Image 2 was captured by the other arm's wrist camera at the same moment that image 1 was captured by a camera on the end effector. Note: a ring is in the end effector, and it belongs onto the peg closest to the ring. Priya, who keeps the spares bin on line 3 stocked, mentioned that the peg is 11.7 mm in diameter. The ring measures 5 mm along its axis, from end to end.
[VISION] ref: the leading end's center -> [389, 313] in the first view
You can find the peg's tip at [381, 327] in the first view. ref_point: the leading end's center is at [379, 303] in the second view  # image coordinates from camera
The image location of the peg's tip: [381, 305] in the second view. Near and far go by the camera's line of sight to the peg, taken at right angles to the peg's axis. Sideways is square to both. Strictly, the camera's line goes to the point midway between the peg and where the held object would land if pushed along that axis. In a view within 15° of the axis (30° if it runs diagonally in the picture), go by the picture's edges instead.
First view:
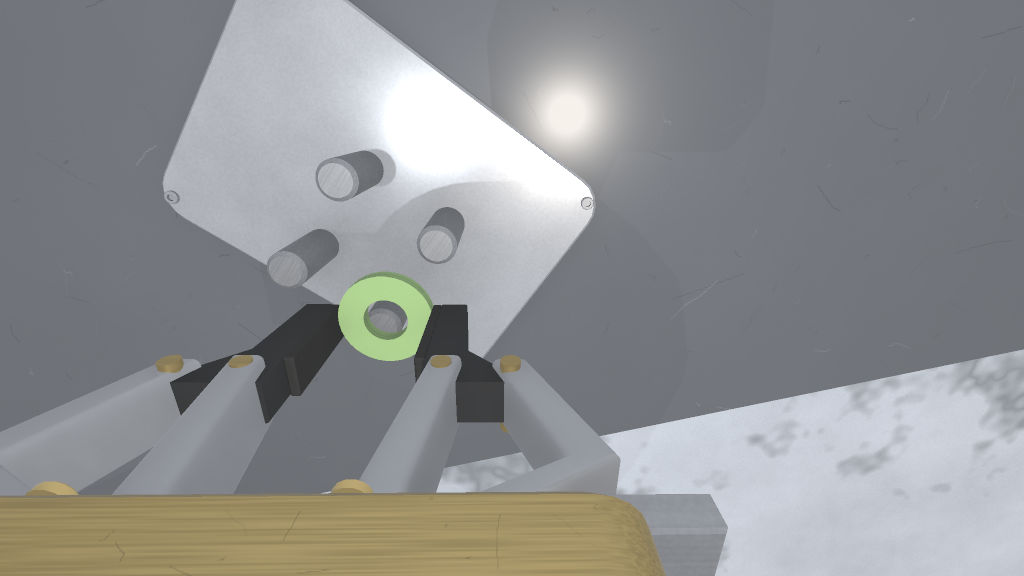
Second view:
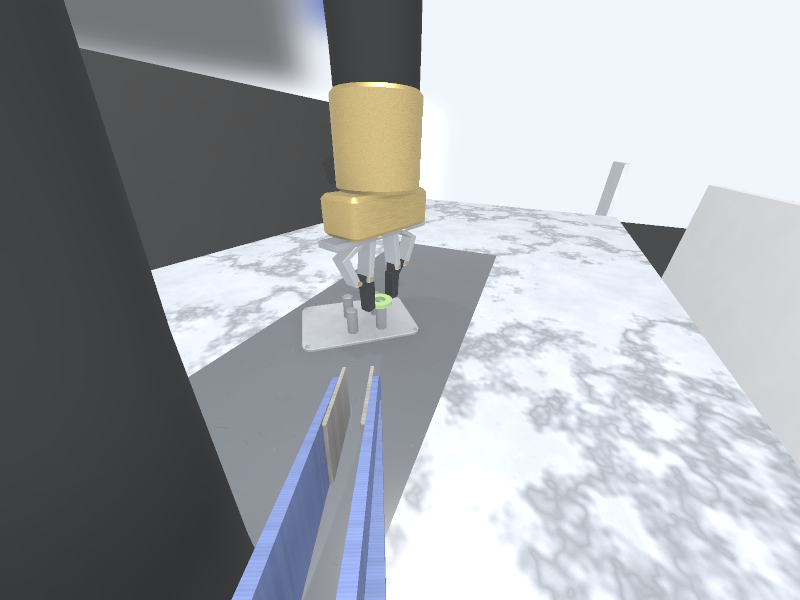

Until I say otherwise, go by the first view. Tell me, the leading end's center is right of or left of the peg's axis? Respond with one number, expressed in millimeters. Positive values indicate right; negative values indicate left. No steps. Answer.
0
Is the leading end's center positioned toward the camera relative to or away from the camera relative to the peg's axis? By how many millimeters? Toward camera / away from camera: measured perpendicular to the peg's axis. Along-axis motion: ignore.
Toward, 5 mm
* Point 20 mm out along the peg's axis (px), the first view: [361, 361]
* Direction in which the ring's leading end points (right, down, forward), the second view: [-0.02, 0.88, 0.47]
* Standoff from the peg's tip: 0 mm
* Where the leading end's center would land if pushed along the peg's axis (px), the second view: [379, 303]
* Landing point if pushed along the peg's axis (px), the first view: [389, 313]
